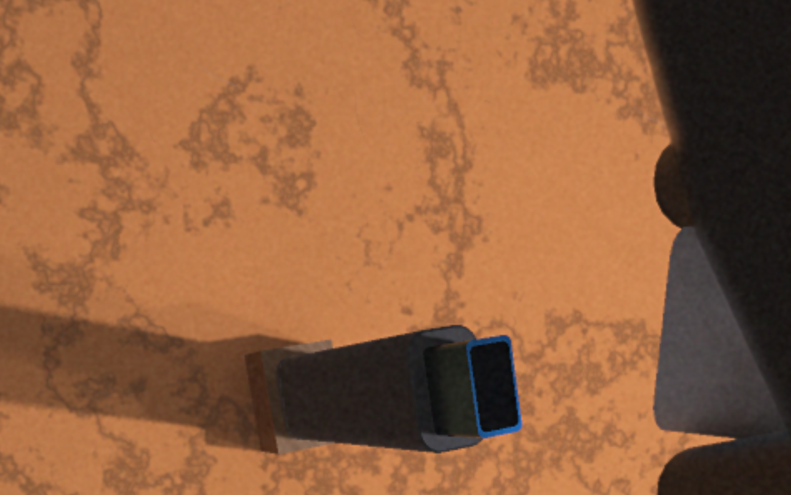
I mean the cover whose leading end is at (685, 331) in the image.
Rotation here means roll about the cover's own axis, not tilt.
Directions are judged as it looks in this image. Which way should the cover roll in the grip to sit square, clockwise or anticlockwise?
Clockwise
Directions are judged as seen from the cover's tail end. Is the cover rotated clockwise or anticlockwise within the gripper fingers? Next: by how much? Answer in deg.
7.7 deg anticlockwise
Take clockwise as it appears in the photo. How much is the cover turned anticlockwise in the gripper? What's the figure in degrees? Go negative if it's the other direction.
7.7
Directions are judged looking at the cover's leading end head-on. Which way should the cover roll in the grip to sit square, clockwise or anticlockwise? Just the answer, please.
Anticlockwise
